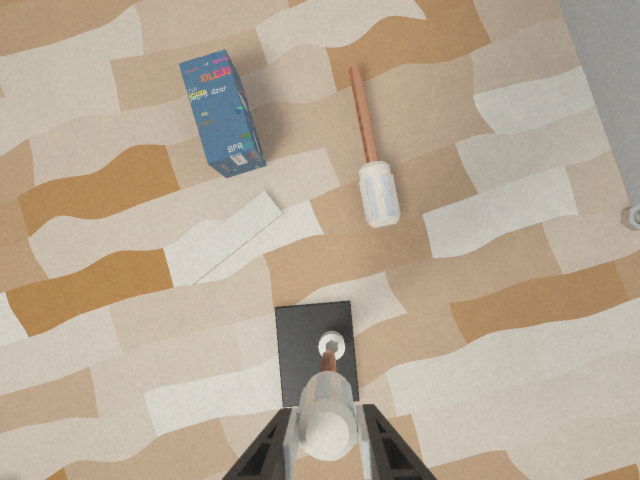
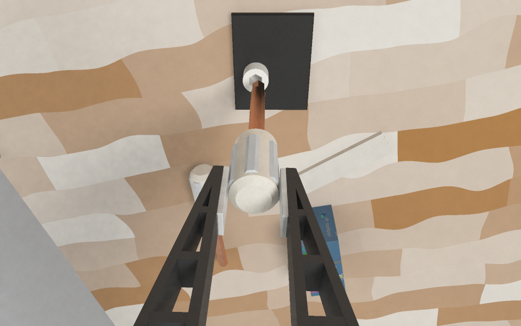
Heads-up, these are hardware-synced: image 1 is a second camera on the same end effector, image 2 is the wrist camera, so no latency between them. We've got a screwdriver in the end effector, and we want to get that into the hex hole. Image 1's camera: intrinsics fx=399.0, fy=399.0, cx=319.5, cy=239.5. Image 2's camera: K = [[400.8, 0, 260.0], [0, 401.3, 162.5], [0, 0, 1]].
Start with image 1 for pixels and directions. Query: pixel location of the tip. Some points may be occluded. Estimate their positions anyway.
(328, 355)

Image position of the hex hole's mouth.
(331, 347)

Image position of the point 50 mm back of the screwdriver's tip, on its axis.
(328, 380)

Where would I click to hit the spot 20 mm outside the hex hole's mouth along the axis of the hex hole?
(331, 354)

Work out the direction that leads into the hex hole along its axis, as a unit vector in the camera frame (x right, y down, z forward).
[0.03, 0.05, 1.00]

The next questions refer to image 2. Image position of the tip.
(258, 86)

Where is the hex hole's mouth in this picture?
(255, 81)

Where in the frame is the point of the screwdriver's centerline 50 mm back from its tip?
(256, 124)

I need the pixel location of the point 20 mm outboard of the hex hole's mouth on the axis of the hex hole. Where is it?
(254, 94)

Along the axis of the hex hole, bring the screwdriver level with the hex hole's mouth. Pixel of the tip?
(258, 77)

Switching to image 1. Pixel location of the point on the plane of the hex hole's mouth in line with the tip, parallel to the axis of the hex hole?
(328, 351)

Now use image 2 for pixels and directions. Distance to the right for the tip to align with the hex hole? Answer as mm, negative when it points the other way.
-2.0

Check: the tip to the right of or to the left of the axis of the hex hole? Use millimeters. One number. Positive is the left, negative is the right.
-2.0

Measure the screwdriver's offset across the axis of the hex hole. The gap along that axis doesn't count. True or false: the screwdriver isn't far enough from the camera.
True

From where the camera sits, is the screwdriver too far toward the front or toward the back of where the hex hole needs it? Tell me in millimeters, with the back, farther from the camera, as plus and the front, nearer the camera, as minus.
-2.4 mm

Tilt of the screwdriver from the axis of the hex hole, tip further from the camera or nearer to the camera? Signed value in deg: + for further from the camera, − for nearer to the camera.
0
